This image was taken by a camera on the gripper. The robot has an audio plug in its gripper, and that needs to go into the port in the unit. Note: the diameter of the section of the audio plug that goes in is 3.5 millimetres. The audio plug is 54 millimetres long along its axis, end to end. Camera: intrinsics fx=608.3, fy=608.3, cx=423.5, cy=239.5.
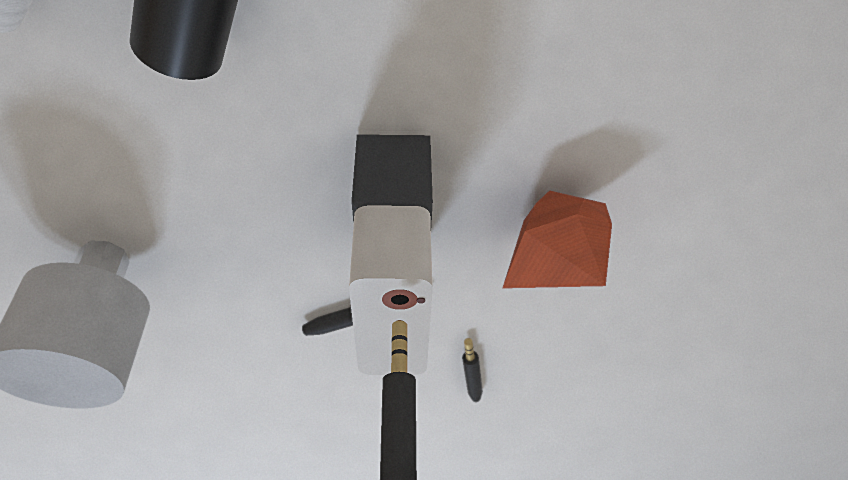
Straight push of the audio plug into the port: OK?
Yes. It's lined up and straight, so push it straight in.
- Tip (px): (399, 322)
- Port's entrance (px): (399, 299)
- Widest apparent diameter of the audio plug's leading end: 11 px
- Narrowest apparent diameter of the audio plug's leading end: 6 px
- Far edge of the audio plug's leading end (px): (399, 325)
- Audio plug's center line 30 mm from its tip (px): (398, 454)
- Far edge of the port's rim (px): (399, 304)
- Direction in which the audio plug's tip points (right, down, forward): [-0.02, -0.77, 0.64]
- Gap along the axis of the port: 6 mm
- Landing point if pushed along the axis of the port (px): (399, 299)
